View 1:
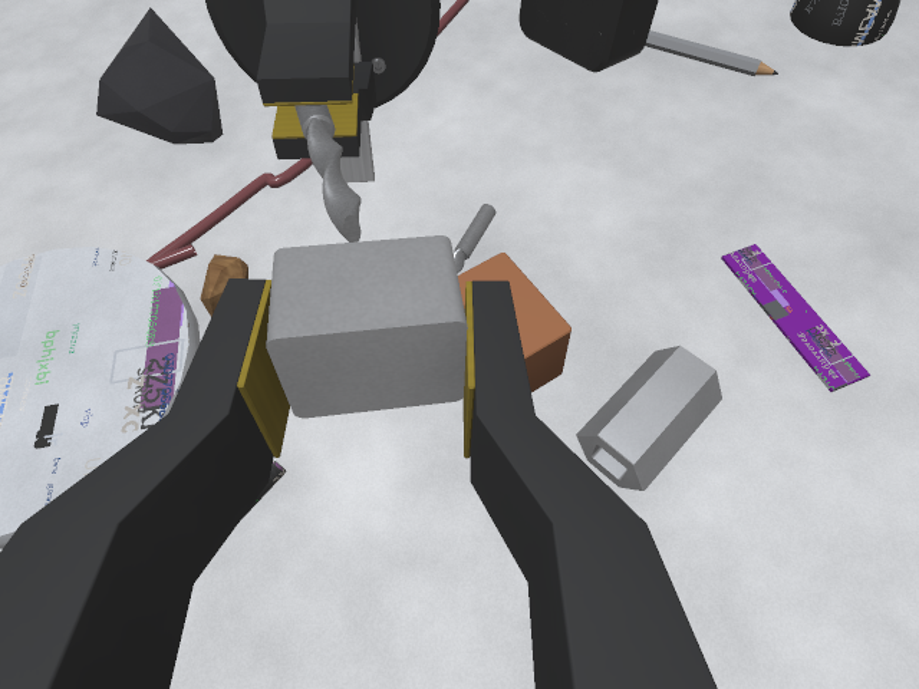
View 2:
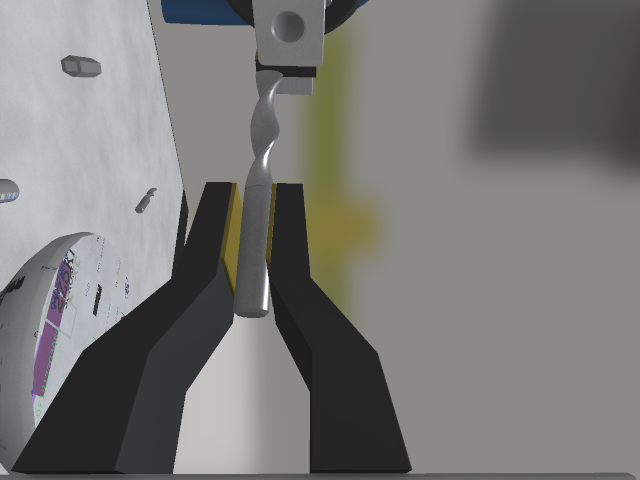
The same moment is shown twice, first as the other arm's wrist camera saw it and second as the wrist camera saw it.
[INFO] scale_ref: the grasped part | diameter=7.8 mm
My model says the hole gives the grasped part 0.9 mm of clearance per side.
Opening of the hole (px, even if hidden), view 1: (361, 288)
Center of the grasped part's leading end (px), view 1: (352, 229)
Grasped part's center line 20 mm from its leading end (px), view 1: (333, 173)
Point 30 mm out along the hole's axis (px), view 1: (356, 183)
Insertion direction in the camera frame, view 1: [0.14, 0.78, -0.60]
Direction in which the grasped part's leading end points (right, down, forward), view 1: [0.32, 0.75, -0.58]
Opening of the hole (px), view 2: (288, 28)
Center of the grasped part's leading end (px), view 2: (269, 74)
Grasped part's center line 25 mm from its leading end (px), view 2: (263, 148)
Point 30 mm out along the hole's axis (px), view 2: (284, 89)
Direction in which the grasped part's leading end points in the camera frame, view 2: [0.01, -0.92, 0.38]
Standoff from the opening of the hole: 21.2 mm
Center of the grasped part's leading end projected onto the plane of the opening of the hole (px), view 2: (273, 33)
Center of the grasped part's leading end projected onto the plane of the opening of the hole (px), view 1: (355, 306)
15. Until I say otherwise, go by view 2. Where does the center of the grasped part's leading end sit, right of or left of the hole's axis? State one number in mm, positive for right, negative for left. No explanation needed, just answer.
-4.4
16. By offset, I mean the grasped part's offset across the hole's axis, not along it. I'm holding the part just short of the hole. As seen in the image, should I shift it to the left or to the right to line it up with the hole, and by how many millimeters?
To the right, 4.4 mm
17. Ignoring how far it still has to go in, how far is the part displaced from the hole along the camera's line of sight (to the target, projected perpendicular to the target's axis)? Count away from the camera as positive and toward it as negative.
+2.3 mm
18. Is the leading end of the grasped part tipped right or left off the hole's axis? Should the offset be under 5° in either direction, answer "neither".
neither
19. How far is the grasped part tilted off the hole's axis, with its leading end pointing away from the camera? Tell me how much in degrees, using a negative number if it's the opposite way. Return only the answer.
-11
